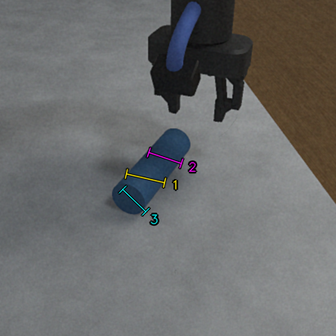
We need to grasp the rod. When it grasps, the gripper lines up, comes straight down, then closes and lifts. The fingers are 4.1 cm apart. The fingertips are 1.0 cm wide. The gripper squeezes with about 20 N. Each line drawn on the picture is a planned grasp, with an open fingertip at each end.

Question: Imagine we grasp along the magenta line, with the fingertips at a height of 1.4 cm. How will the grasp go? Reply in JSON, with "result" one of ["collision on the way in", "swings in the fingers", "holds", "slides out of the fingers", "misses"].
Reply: {"result": "holds"}
